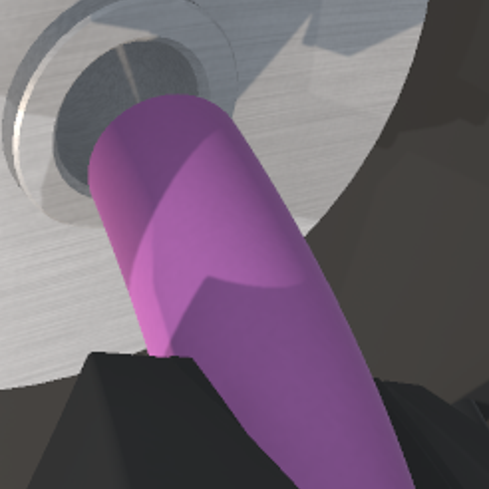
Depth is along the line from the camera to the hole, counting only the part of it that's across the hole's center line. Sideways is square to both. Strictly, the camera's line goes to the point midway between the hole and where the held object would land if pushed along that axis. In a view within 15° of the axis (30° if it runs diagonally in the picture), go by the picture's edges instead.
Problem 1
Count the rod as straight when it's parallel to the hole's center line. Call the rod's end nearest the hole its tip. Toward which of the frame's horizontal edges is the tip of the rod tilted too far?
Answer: Toward the top edge

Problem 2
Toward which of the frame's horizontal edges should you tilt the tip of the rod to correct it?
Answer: Toward the bottom edge

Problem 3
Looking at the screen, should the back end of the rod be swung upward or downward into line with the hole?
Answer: upward

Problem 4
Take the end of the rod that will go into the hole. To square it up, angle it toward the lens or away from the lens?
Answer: Toward the lens

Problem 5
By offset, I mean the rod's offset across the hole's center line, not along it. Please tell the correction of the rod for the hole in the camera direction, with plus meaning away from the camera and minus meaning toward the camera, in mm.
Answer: -3.0 mm
